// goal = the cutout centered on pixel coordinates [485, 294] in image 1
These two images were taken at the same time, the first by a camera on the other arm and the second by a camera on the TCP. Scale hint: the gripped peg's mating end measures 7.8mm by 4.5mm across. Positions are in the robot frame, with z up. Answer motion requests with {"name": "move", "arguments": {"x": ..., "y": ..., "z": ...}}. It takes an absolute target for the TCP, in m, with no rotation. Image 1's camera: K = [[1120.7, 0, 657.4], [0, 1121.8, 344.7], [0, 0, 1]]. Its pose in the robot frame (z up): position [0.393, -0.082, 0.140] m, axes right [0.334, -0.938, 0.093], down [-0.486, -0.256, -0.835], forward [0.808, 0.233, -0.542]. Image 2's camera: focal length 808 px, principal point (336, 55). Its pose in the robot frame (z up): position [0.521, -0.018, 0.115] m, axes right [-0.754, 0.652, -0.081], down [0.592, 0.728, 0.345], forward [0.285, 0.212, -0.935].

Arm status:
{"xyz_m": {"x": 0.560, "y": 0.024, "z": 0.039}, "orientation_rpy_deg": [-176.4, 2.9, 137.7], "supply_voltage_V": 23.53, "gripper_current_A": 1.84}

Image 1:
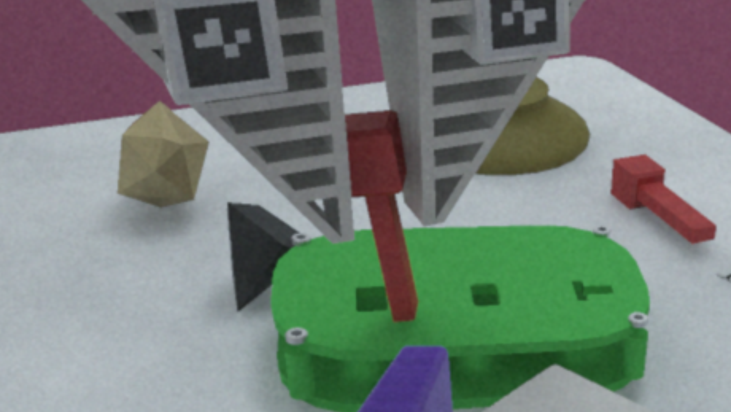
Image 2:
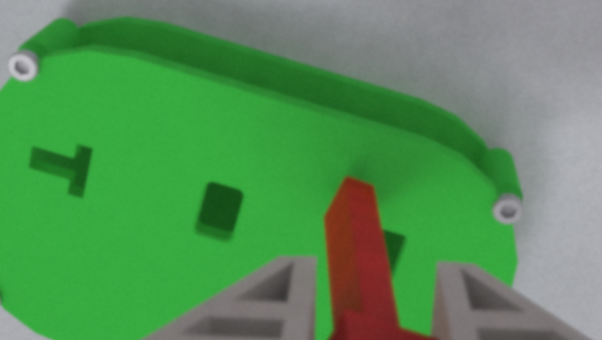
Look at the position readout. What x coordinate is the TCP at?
0.560 m
